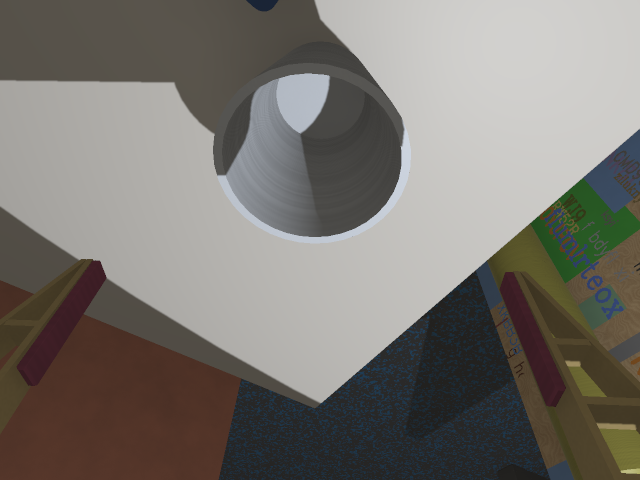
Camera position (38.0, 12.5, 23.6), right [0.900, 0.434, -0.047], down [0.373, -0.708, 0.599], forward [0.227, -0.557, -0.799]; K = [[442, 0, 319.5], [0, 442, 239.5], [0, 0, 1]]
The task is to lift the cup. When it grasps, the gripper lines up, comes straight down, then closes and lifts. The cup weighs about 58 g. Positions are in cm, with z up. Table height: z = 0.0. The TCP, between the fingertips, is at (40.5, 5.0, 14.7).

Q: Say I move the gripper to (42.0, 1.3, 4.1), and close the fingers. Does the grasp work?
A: No.

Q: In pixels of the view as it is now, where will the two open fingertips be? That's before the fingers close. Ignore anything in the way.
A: (209, 195) and (417, 199)

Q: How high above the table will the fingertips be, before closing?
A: 4.1 cm

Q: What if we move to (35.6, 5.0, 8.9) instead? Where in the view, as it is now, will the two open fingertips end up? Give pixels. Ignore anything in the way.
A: (33, 111) and (337, 115)

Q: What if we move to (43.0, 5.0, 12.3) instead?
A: (211, 247) and (542, 256)
